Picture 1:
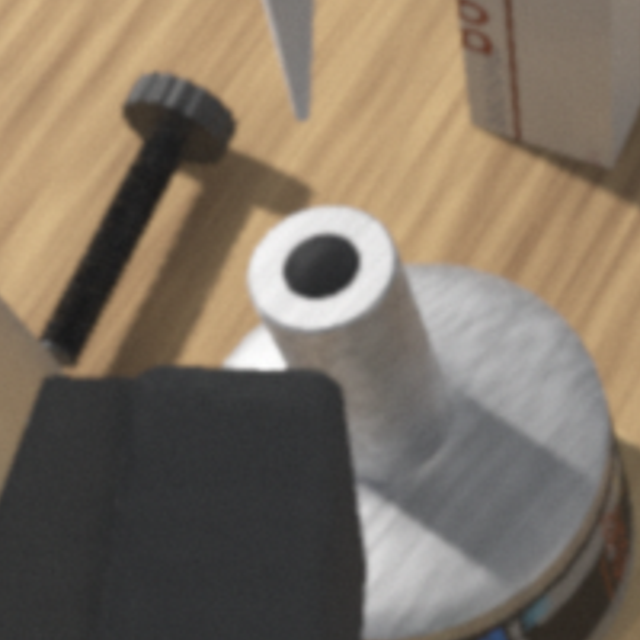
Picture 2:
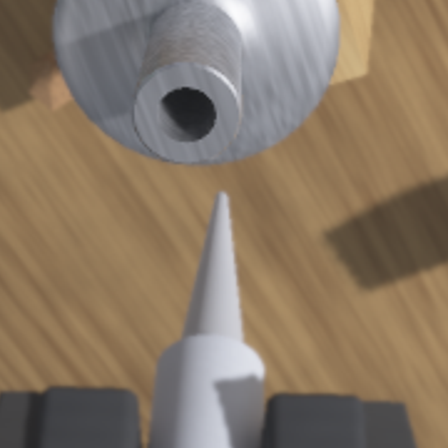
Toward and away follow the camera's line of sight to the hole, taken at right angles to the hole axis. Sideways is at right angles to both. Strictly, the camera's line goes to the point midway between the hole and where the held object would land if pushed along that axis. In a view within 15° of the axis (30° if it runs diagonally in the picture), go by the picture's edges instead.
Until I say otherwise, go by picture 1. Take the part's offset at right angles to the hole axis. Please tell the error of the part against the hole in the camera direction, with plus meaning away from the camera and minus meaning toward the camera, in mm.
+5.2 mm

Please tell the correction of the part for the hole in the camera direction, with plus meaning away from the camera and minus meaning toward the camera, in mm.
-5.2 mm

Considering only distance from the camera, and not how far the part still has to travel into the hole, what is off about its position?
It is too far from the camera

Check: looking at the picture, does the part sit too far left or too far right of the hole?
Too far right

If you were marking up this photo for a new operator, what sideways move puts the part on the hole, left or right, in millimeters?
Left, 3.4 mm

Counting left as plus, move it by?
3.4 mm

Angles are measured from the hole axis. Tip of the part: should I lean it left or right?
Right.
